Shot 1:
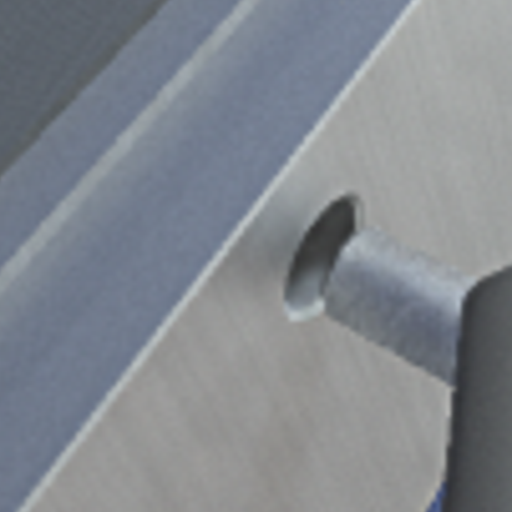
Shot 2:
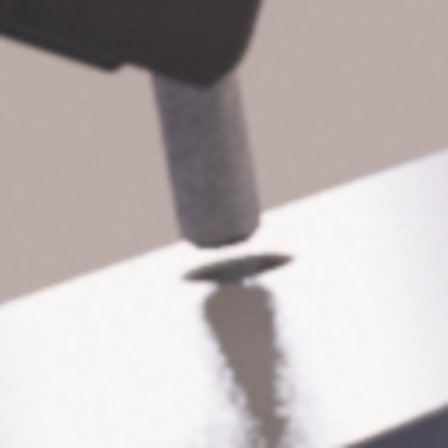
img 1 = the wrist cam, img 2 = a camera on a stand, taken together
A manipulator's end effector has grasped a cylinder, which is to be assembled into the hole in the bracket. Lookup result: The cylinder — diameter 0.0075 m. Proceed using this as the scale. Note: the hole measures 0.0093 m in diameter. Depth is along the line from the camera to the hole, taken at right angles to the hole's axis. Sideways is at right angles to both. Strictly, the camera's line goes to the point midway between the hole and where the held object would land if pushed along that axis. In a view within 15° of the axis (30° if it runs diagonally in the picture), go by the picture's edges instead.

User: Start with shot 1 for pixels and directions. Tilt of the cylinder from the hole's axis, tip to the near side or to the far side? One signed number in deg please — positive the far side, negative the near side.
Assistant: 0
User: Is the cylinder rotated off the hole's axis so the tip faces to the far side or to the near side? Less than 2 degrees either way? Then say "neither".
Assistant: neither
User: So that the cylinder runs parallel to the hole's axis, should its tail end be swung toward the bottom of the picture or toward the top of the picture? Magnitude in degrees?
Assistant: 0 degrees
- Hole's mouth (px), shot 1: (326, 256)
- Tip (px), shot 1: (342, 266)
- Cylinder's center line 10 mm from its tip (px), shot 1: (439, 318)
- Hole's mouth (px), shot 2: (237, 267)
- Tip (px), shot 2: (223, 243)
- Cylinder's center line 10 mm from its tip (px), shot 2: (204, 132)
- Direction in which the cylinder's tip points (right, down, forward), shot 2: [0.16, 0.93, 0.33]
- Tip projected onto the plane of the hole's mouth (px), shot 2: (228, 268)
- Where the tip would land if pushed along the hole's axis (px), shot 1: (321, 255)
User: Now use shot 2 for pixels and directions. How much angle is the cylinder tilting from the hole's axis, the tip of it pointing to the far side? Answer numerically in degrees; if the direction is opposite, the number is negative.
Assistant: 1
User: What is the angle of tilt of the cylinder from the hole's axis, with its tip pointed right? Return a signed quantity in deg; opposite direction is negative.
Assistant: 0
